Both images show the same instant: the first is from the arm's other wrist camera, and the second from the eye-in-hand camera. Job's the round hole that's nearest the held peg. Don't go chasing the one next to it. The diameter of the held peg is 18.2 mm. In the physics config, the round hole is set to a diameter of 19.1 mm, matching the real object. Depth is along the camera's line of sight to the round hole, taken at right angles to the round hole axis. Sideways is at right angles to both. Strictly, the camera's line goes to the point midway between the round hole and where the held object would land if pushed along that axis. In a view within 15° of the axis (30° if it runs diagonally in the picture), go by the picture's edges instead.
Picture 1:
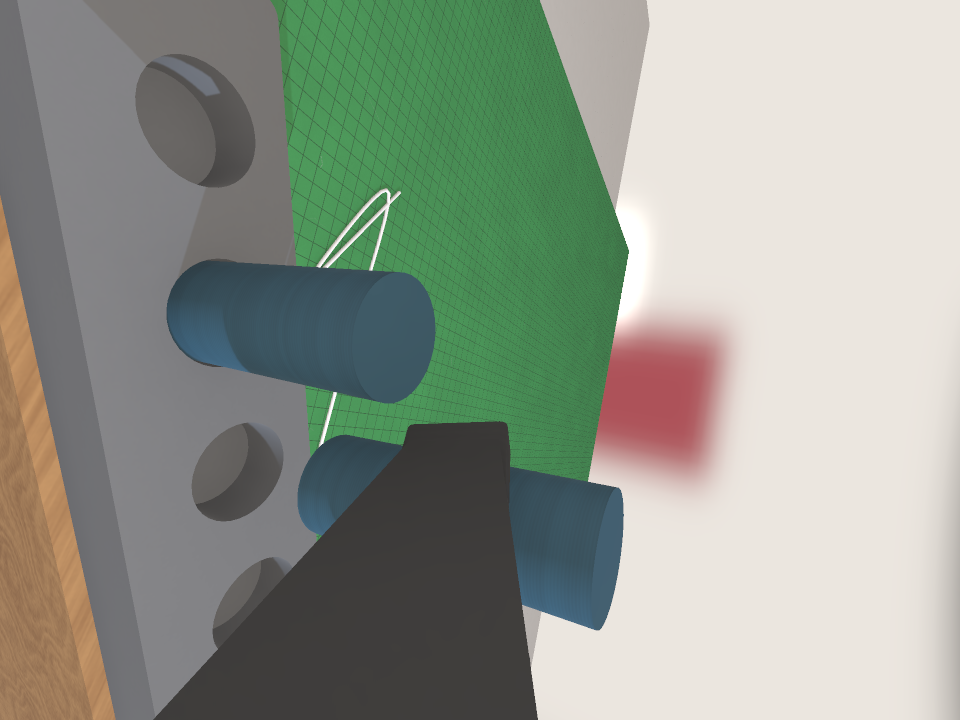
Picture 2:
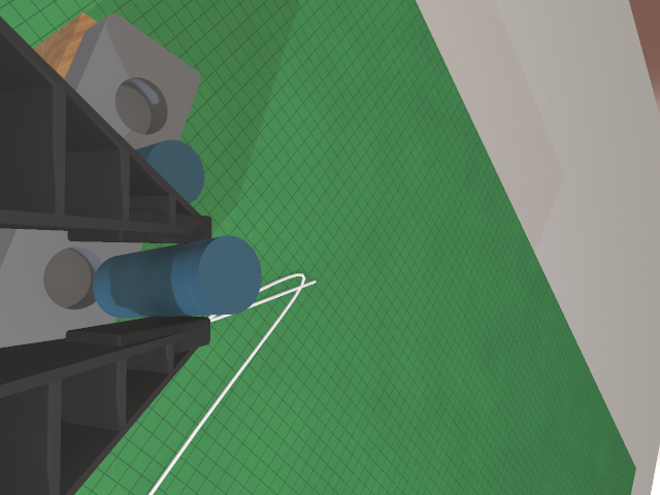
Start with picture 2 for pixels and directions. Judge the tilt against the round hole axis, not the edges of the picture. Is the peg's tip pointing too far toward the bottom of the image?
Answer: Yes

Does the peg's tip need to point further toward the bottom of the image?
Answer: No

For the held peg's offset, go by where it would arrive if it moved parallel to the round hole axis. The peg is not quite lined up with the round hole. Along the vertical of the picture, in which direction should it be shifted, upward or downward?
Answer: Upward

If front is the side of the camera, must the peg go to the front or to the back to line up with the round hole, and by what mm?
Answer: To the front, 5.8 mm.

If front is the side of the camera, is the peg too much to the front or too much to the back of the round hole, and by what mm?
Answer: Too much to the back, 5.8 mm.
